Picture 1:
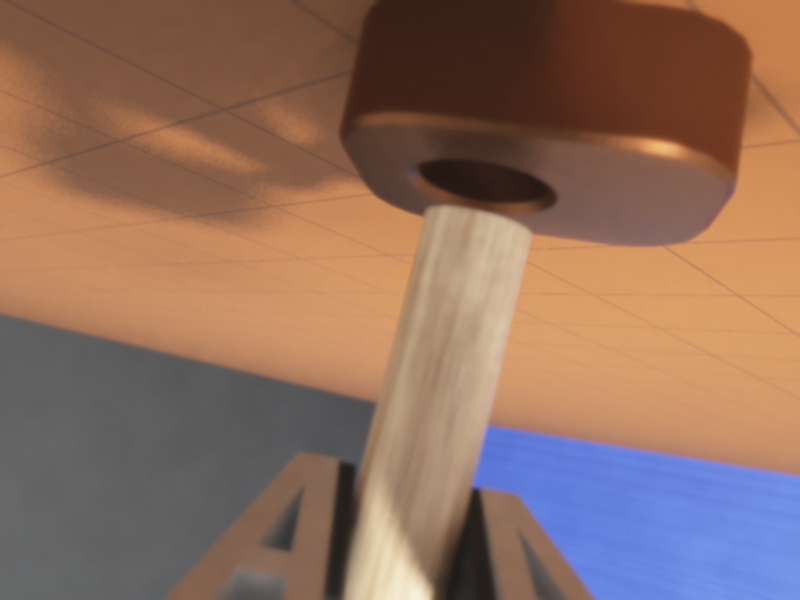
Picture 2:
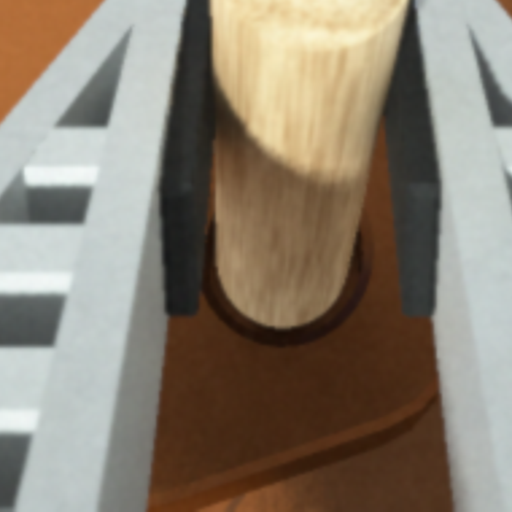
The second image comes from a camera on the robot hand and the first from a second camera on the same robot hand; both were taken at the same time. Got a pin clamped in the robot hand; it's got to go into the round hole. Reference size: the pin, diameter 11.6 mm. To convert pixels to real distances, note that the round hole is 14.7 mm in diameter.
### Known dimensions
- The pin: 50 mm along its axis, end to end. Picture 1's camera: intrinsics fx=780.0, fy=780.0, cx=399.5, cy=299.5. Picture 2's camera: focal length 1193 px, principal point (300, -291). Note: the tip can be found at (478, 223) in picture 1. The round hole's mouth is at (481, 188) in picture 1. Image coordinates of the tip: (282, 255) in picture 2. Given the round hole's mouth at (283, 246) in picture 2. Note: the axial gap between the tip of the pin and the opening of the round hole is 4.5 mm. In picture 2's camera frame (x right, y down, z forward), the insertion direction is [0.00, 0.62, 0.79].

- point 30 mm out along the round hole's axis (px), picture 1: (431, 461)
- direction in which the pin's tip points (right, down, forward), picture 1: [0.24, -0.96, 0.10]
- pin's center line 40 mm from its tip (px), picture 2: (304, 42)
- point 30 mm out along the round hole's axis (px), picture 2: (279, 136)
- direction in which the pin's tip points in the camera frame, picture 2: [-0.04, 0.68, 0.74]
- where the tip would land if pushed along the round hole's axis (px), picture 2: (283, 268)
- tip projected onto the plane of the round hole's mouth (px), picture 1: (485, 183)

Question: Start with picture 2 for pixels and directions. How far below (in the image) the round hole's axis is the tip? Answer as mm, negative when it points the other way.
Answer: 1.9

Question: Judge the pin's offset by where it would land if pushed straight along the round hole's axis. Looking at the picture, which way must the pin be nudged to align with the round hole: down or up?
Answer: Up

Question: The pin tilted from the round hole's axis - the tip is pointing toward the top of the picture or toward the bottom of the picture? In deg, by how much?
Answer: down, 4°

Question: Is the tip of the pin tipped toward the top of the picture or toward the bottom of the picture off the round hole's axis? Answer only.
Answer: down

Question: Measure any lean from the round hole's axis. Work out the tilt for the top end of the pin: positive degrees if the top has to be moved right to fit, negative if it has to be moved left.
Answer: -3°

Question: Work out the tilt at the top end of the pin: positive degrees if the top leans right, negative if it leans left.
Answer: +3°

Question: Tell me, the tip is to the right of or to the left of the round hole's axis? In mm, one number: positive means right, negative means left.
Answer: 0.0

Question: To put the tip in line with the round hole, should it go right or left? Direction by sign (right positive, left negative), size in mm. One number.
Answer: 0.0

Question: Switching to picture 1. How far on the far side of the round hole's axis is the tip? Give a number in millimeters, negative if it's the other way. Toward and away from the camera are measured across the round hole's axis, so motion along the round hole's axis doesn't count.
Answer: -1.9

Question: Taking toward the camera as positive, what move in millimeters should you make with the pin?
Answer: -1.9 mm
